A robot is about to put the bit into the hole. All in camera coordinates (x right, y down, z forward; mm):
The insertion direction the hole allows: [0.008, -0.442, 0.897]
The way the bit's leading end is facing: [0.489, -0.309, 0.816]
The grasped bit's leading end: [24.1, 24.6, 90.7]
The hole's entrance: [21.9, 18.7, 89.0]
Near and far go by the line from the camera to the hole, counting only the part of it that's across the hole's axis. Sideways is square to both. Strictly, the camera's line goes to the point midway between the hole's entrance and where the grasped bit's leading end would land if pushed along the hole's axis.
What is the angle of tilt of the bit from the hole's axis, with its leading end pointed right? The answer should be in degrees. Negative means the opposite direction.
25
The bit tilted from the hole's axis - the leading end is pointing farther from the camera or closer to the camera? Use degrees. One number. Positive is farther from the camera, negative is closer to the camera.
16
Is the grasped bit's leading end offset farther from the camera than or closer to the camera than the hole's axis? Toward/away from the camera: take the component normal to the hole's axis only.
farther
